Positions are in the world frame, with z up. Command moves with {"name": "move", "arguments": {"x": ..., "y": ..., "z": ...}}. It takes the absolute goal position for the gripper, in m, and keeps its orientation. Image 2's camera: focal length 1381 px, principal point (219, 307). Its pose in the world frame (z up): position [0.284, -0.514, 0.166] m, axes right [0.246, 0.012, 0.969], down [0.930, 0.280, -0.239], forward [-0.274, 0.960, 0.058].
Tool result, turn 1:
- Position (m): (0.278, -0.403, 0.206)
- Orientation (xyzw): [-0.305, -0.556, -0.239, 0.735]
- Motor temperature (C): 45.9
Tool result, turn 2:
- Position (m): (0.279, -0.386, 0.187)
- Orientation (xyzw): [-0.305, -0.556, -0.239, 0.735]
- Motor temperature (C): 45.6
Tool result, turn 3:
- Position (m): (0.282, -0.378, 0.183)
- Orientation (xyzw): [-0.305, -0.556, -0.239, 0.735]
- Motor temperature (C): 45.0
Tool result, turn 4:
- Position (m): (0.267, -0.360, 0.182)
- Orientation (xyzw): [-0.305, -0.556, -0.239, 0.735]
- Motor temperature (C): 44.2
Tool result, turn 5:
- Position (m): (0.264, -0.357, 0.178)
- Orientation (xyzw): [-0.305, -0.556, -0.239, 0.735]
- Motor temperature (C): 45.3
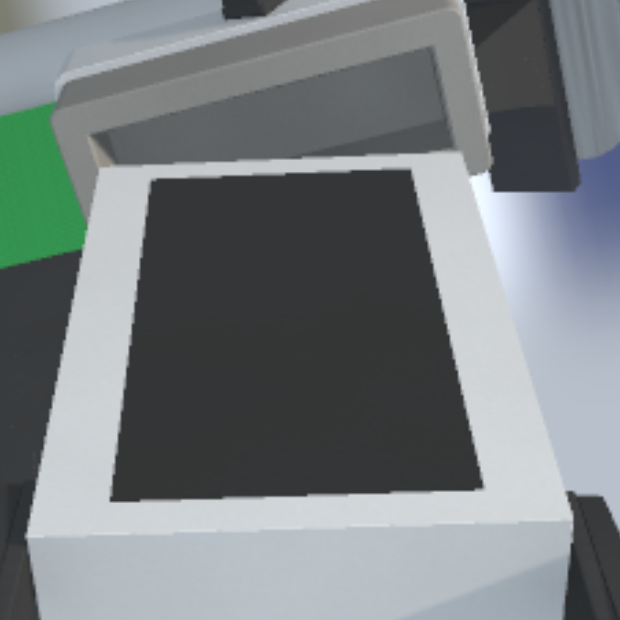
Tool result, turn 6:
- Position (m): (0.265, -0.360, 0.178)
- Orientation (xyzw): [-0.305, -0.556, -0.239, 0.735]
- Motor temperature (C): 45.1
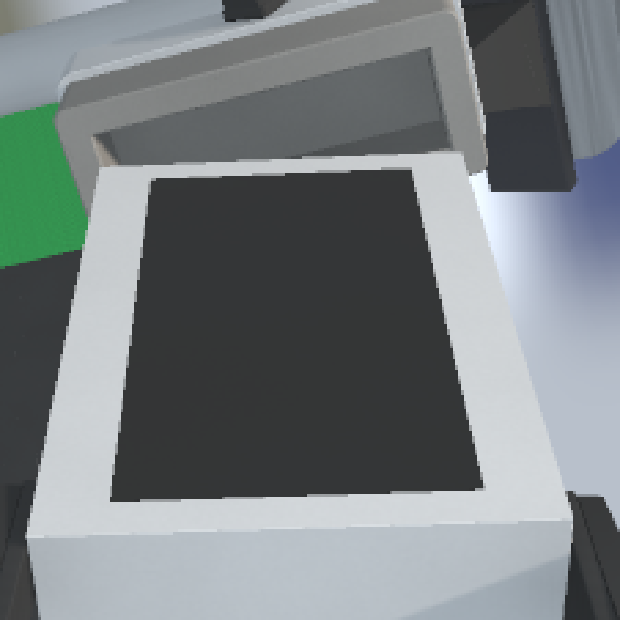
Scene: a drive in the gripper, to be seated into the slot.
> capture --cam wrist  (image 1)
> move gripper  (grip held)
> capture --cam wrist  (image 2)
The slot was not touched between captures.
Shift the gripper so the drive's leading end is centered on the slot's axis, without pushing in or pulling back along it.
{"name": "move", "arguments": {"x": 0.261, "y": -0.363, "z": 0.177}}
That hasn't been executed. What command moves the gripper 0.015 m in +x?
{"name": "move", "arguments": {"x": 0.280, "y": -0.360, "z": 0.178}}
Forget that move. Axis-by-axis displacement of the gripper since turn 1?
(-0.013, 0.043, -0.028)
